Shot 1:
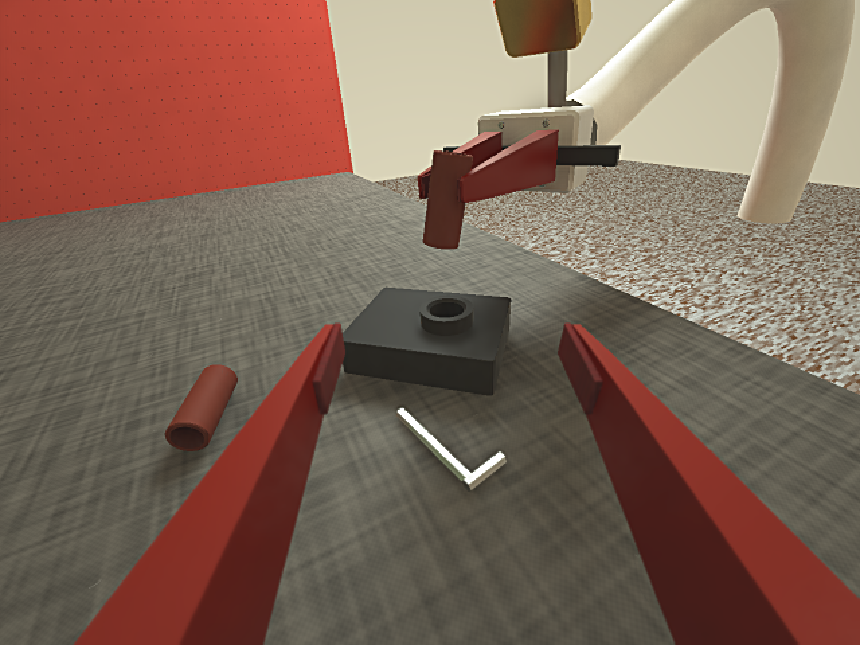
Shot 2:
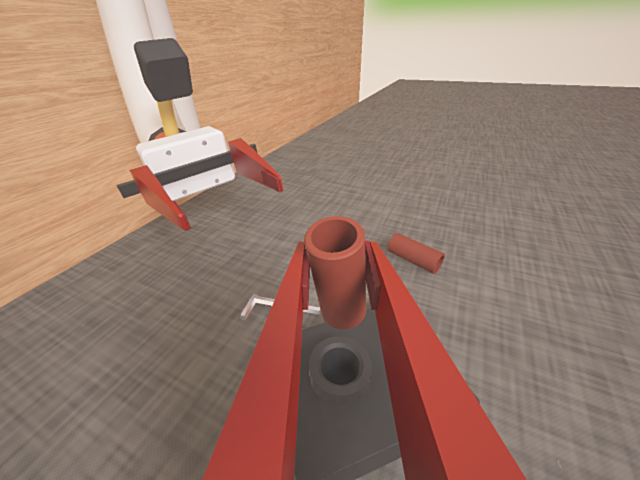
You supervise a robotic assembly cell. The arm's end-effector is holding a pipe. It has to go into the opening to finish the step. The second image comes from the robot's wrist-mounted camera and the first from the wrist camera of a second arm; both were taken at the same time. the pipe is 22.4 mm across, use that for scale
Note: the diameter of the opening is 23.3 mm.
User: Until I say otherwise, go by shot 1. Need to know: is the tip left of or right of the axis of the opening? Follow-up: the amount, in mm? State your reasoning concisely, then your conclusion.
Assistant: Tip at [440, 243], opening at [446, 307]
Gap along the axis ≈ 45.7 mm
Pushed straight in, it lands at [443, 308]
Its miss has a component of 2.6 px left
Scale that way ≈ 1.47 px/mm
Offset = 2.6 / 1.47 = 1.8 mm
So: left, 1.8 mm
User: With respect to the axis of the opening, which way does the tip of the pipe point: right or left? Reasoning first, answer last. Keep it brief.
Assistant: Tip at [440, 243]
50 mm back along its center line: [452, 156]
If it were straight, that would be at [436, 156]
The difference has a component of 16.8 px right
At about 1.82 px/mm, that's 16.8 / 1.82 = 9.2 mm
Its top leans asin(9.2 / 50) = 11° that way, so its tip points left
So: left
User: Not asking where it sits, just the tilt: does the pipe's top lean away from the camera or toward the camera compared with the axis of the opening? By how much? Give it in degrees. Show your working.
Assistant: If it were straight, the pipe would be seen about 70° from end-on
It's seen about 75° from end-on
Its top leans 75 - 70 = 5° away from the camera, so its tip points toward the camera
So: away, 5°
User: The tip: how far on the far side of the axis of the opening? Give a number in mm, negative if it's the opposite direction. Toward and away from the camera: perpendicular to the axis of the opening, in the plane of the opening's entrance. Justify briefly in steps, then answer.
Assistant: Shot 1: tip at [440, 243], opening at [446, 307]
Shot 2: tip at [343, 308], opening at [340, 363]
Let g be the gap along the axis, d the offset away from shot 1's camera, and s the offset to the right in shot 1
s ≈ -1.8 mm
In shot 1 it looks 39.3 mm out along the axis: 0.87 g + 0.49 d = 39.3
In shot 2 it looks 25.0 mm out along the axis: 0.51 g - 0.64 d - 0.57 s = 25.0
Solving: g = 45.7 mm, d = -1.0 mm
So: -1.0
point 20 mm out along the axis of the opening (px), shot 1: [445, 280]
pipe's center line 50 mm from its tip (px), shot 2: [334, 238]
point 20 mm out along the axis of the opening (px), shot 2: [340, 342]
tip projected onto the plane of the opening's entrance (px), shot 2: [341, 360]
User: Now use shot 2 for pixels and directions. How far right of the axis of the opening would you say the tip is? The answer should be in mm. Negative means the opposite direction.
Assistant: 0.6
